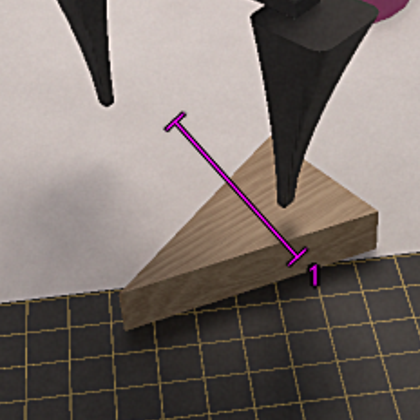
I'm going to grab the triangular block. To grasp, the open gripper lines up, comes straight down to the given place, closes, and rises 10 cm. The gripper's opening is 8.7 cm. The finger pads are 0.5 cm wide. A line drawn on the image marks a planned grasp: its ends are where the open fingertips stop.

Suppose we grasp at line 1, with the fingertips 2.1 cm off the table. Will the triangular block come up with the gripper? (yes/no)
no
